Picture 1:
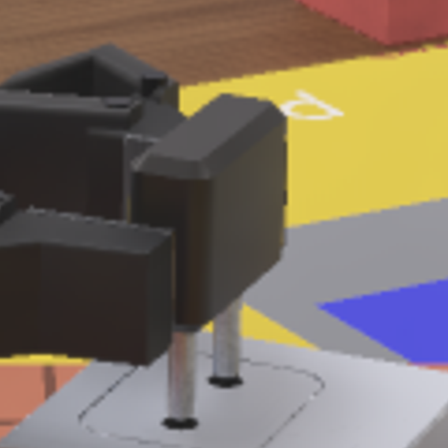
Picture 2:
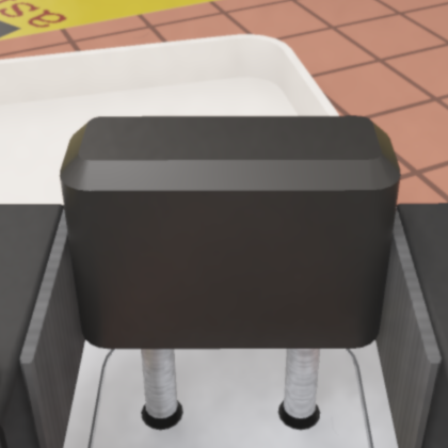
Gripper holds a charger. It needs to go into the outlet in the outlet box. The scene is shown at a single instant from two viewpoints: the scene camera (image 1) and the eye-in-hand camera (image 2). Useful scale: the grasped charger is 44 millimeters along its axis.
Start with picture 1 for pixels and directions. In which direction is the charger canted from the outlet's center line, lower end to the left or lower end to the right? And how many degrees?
0 deg
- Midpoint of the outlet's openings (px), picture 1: (202, 401)
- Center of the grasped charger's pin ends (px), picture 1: (203, 395)
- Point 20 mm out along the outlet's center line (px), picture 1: (206, 281)
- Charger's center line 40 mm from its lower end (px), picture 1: (209, 151)
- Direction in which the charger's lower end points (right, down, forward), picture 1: [-0.04, 0.91, 0.42]
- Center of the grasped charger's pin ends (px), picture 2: (230, 407)
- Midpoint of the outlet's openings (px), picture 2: (230, 412)
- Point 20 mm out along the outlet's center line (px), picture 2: (230, 306)
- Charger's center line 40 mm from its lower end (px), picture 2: (229, 167)
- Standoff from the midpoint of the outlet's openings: 1.0 mm
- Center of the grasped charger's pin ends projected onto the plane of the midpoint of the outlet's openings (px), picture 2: (230, 412)
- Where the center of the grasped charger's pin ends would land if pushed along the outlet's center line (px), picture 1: (203, 401)
